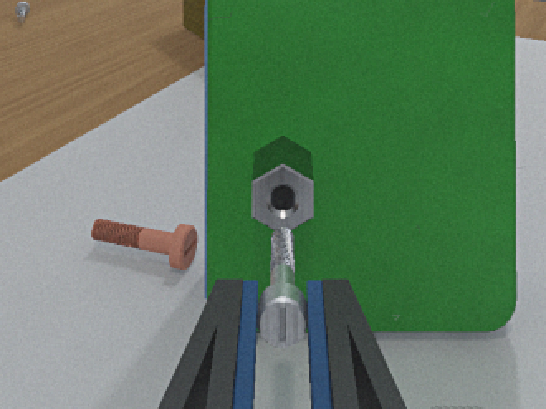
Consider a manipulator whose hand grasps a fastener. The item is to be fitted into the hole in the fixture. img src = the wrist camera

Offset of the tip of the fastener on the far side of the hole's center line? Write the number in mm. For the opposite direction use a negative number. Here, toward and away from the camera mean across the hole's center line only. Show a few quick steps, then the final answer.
Tip at (282, 237), hole at (282, 200)
Gap along the axis ≈ 10.6 mm
Pushed straight in, it lands at (282, 205)
Its miss has a component of 5.2 px further from the camera
Scale that way ≈ 5.24 px/mm
Offset = 5.2 / 5.24 = 1.0 mm
Final answer: +1.0
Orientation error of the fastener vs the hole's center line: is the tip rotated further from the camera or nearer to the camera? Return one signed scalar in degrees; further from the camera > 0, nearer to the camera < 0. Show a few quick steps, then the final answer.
If it were straight, the fastener would be seen about 30° from end-on
It's seen about 31° from end-on
Its back end leans 31 - 30 = 1° further from the camera, so its tip points nearer to the camera
Final answer: -1
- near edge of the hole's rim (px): (282, 187)
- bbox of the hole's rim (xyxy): [270, 187, 295, 213]
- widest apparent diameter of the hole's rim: 26 px
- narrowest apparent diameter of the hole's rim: 25 px
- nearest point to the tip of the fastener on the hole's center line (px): (282, 231)
